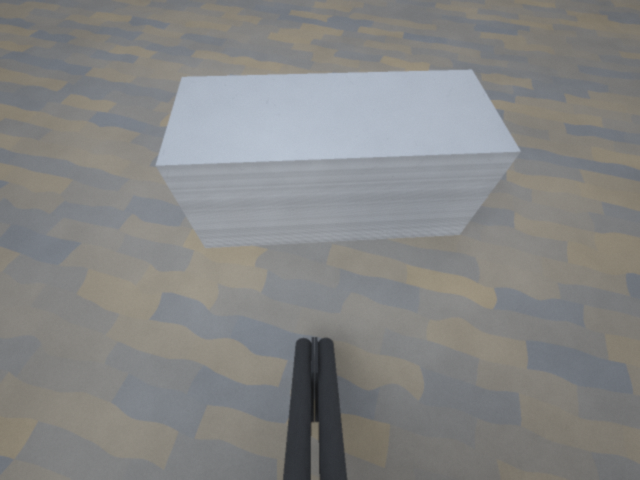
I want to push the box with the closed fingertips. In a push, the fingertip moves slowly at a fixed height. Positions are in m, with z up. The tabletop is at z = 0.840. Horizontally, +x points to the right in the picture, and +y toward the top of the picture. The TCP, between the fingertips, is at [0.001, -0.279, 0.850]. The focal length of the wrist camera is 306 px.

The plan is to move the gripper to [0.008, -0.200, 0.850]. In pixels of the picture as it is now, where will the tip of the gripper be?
[329, 199]

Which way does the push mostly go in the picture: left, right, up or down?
up

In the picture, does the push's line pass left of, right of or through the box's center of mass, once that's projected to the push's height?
Through it

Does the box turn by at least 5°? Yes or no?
No

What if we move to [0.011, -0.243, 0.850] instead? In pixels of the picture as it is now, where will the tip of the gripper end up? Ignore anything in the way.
[338, 276]

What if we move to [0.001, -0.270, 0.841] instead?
[314, 342]

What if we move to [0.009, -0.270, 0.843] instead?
[333, 342]
